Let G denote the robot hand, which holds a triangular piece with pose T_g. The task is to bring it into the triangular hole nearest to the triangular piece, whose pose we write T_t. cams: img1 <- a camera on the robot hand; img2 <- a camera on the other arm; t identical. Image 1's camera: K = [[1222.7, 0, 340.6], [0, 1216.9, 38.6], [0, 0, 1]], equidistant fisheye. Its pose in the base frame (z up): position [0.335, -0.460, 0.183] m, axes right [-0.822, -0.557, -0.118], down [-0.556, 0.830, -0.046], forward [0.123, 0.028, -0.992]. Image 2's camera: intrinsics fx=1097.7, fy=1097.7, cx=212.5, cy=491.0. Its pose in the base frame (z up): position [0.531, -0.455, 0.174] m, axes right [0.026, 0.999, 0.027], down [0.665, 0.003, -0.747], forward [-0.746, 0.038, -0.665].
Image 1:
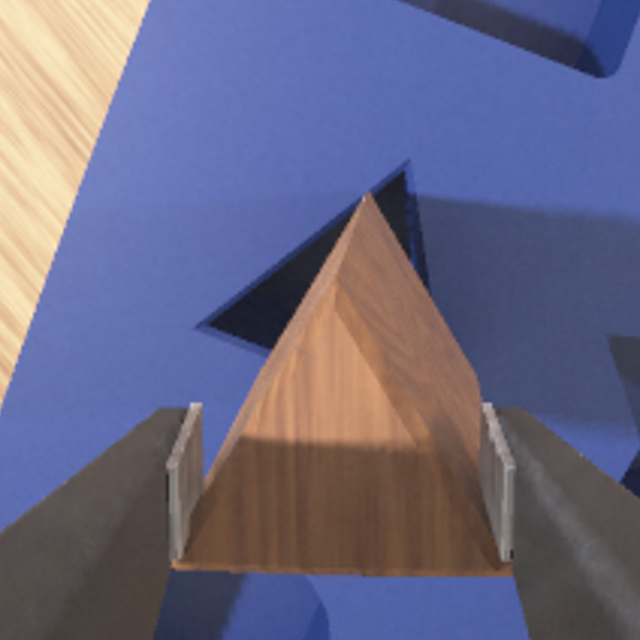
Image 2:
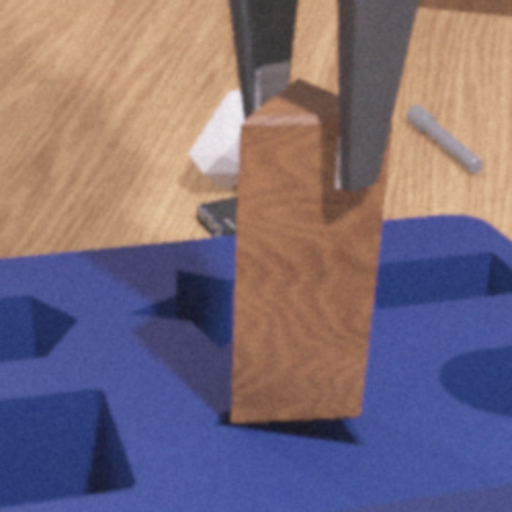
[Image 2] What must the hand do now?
Swing the triangular piece's back end 3 degrees to the far side, pivoting on its tip. Turn it 21 degrees clockwise, as seen from its back end. Move the triangular piece 0.002 m to the near side. Then push it straight in.
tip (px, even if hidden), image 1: x=368, y=313
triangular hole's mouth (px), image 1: x=350, y=306
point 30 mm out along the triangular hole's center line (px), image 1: x=353, y=365
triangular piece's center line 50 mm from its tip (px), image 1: x=347, y=420
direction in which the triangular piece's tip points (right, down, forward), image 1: [0.06, 0.02, 1.00]
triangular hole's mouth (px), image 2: x=293, y=410
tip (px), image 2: x=290, y=402
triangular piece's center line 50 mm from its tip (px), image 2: x=304, y=193
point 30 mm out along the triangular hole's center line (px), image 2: x=299, y=287
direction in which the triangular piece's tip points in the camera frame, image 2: [-0.01, 0.79, 0.62]
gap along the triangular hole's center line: 0.001 m
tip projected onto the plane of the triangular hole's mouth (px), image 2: x=290, y=405
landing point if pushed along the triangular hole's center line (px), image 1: x=367, y=312

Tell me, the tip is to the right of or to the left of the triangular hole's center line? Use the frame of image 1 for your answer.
right

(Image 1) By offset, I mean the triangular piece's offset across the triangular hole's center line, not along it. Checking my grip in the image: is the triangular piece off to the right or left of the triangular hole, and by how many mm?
Right, 2 mm
